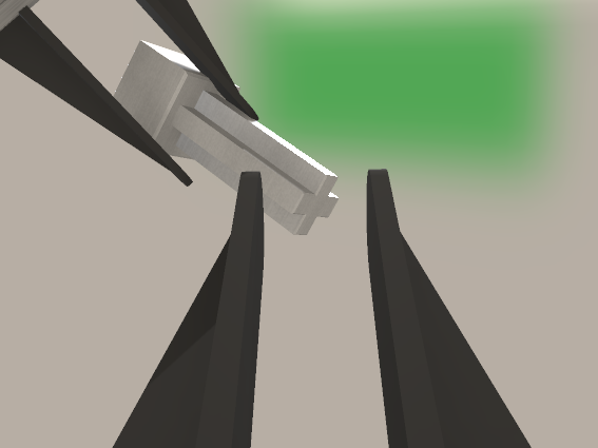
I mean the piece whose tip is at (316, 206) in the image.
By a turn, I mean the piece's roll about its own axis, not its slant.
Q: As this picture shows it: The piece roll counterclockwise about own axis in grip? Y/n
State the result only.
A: yes
